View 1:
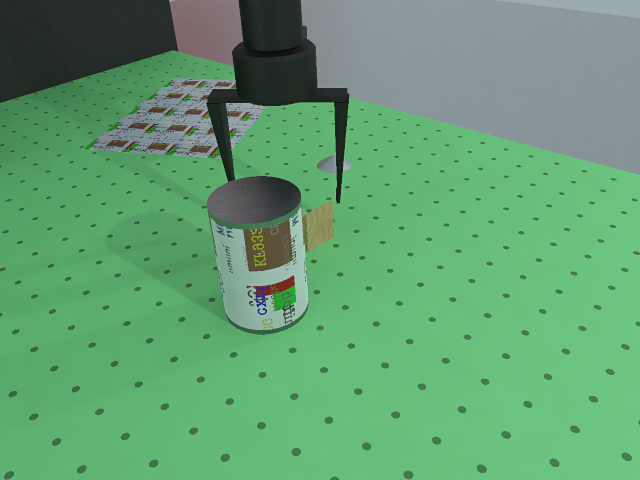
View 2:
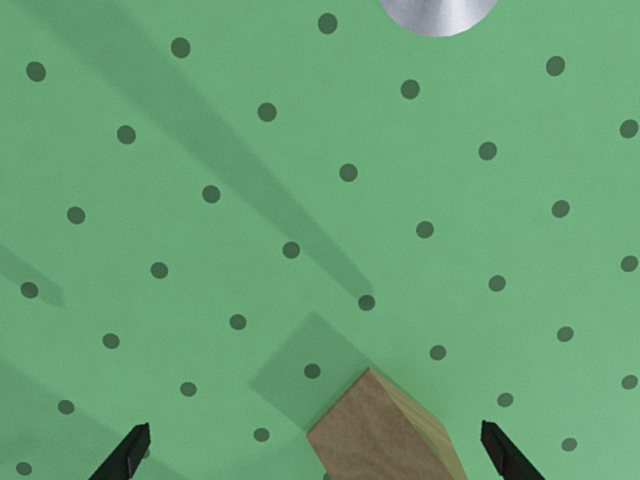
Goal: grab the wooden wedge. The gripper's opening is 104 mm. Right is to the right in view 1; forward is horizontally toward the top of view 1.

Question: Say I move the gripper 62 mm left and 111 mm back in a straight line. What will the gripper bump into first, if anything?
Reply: The wooden wedge
